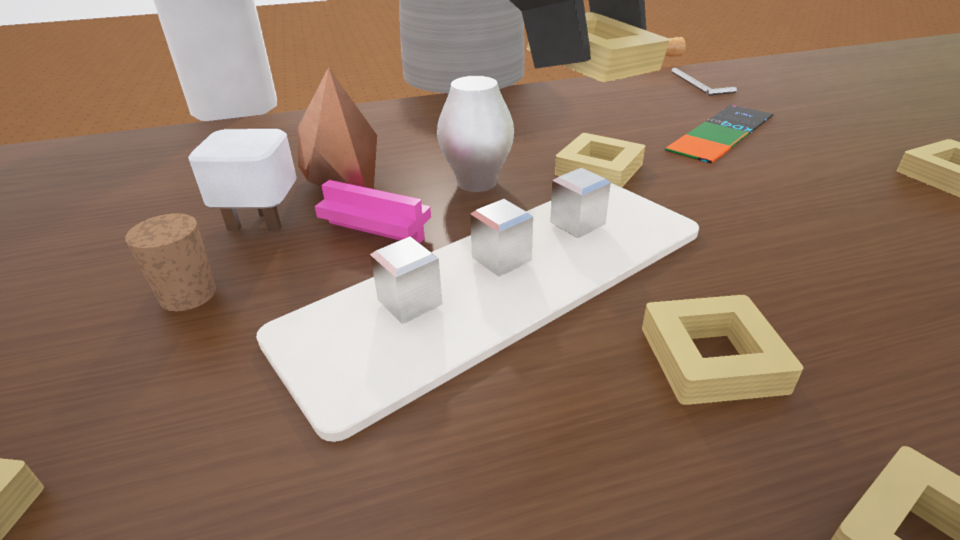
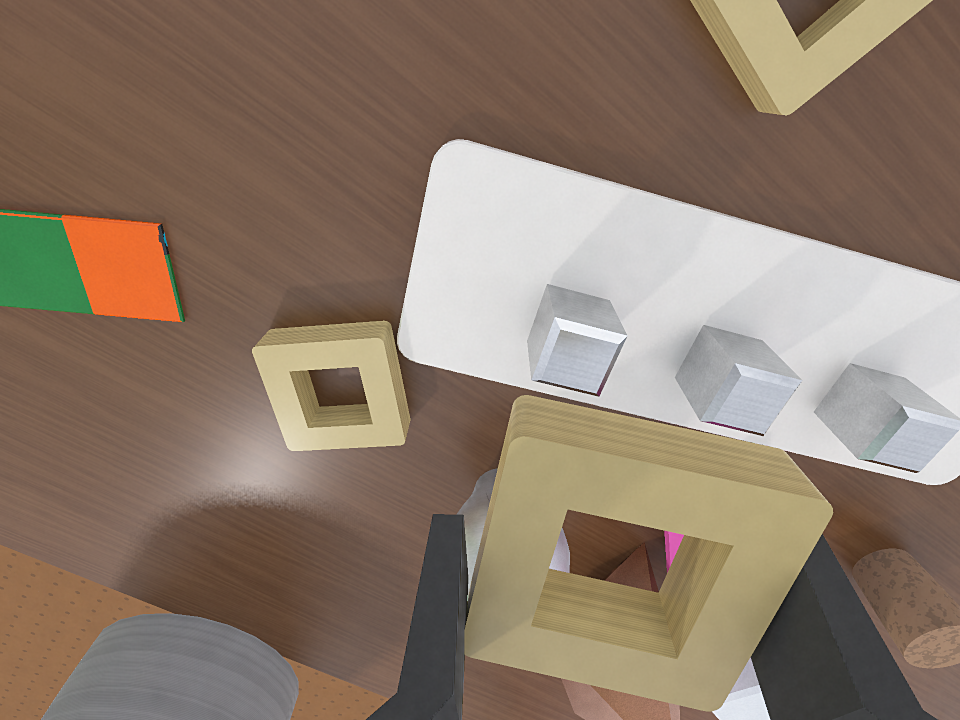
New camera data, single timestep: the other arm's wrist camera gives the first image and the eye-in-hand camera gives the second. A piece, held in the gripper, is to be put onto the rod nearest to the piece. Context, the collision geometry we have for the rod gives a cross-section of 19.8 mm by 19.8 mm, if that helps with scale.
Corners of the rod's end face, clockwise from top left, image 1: (558, 176), (581, 167), (605, 178), (582, 188)
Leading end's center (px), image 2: (613, 528)
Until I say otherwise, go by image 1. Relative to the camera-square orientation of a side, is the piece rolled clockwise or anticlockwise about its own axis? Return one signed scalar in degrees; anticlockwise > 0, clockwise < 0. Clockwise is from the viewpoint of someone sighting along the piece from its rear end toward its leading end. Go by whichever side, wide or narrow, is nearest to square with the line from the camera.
-34
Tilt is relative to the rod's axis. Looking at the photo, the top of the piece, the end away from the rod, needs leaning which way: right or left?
left
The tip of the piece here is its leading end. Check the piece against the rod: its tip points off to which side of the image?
Left
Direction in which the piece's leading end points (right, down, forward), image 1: [-0.13, 0.79, 0.60]
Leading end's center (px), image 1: (593, 59)
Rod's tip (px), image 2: (579, 362)
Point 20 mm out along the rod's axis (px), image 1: (585, 138)
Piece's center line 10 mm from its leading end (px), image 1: (599, 35)
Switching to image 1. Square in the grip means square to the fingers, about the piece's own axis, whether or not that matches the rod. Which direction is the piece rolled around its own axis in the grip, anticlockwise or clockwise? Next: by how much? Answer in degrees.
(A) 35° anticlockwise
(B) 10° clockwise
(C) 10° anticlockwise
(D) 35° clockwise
B
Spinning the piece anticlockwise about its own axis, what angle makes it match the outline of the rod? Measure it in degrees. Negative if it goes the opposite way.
-5
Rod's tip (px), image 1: (581, 177)
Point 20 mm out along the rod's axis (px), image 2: (591, 406)
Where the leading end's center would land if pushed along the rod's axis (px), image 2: (571, 363)
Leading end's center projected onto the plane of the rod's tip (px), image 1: (583, 176)
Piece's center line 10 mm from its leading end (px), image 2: (622, 574)
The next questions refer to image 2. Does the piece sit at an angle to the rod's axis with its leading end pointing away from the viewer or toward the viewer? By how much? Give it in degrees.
9° away
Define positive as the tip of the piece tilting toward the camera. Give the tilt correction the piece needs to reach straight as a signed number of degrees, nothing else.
9
